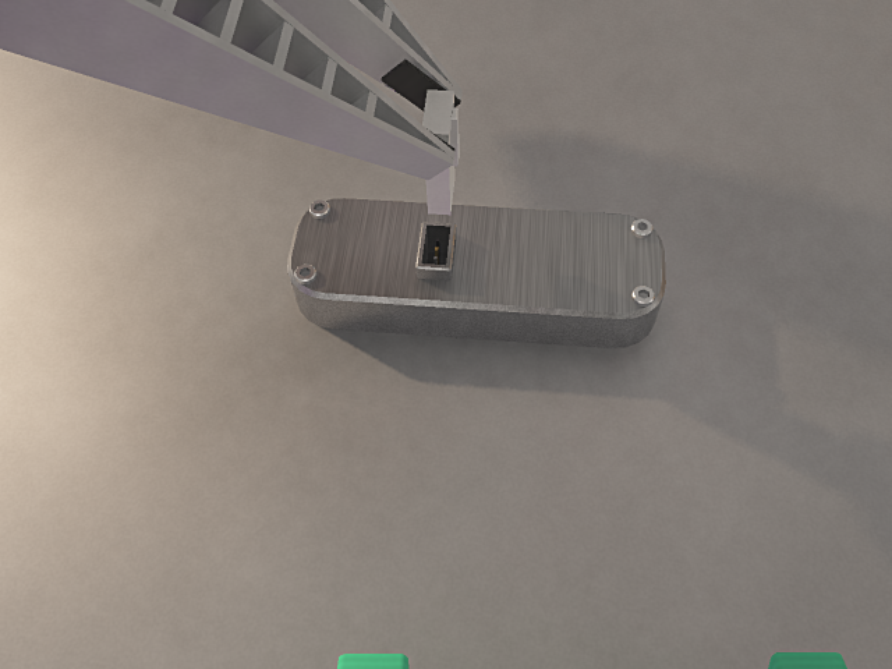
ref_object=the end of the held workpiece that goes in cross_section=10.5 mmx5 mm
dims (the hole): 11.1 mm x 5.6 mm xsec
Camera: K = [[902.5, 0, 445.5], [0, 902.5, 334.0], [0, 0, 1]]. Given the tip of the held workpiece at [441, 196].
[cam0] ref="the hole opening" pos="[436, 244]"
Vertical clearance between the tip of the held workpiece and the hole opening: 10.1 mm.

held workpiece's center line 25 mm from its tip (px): [438, 115]

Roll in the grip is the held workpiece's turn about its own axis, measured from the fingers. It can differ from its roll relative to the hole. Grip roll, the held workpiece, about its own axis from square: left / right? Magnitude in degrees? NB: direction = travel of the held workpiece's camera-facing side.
0°

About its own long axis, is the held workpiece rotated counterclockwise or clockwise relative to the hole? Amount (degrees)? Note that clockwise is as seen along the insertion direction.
0°

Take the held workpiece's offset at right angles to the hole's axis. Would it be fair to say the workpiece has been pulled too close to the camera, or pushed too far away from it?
pushed

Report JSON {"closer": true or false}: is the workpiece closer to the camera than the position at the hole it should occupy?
{"closer": false}

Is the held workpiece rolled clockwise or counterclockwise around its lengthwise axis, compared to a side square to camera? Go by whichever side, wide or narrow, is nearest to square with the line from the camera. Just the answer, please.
clockwise
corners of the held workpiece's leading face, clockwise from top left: [433, 178], [454, 179], [450, 215], [428, 214]
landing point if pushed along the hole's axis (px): [442, 225]

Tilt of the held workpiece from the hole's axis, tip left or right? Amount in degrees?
0°

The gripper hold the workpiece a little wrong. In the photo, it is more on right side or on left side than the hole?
Right side
